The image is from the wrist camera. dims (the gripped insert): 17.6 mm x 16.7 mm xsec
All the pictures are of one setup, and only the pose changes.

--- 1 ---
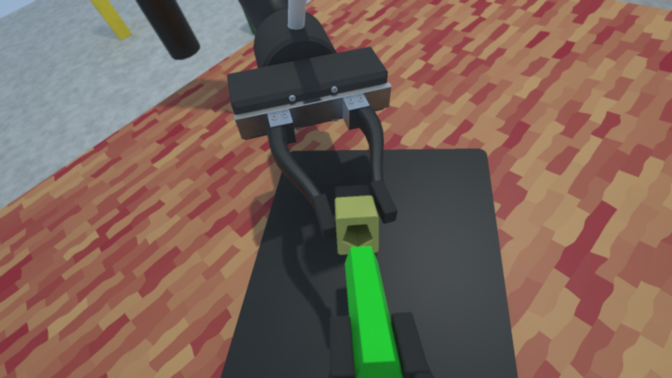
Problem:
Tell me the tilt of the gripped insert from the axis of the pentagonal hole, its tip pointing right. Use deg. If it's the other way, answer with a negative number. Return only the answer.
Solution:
0
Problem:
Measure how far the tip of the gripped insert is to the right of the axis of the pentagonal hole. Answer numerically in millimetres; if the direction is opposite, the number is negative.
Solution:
0

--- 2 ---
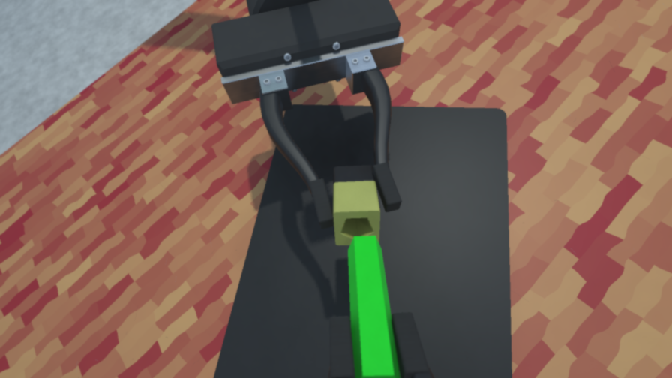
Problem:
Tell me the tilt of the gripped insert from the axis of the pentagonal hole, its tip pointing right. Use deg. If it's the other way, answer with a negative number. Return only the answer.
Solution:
0
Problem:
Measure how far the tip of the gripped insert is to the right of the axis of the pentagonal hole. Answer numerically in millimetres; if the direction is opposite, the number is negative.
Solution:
+3

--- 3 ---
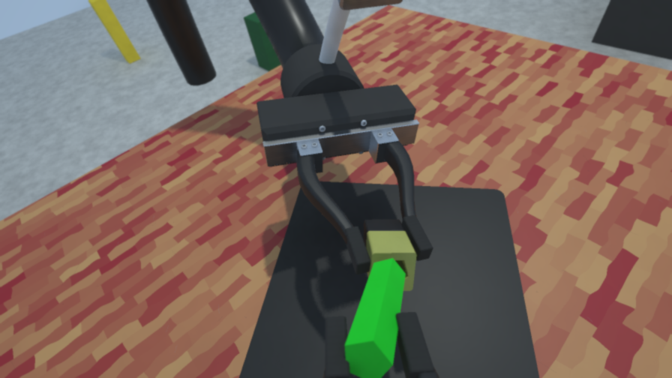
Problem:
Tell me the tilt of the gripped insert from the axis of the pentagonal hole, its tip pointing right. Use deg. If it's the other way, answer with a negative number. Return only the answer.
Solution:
+14
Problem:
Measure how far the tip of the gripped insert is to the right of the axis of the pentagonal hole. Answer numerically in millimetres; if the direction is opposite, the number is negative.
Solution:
-3

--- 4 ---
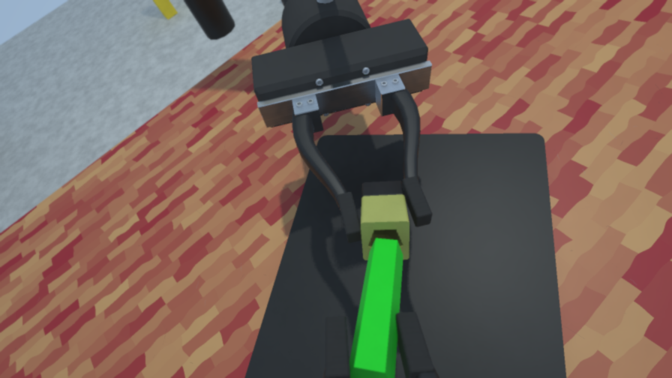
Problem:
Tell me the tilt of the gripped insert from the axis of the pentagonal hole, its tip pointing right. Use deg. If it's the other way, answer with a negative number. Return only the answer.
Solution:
+8
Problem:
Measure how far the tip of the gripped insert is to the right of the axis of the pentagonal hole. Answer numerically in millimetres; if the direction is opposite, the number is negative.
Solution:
0

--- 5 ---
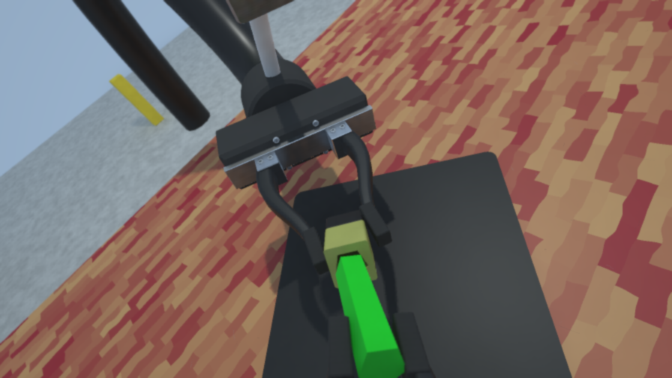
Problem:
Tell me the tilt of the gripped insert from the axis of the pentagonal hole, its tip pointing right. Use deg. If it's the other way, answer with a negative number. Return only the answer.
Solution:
-7
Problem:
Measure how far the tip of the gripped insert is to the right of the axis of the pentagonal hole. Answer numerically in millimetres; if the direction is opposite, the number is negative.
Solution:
0
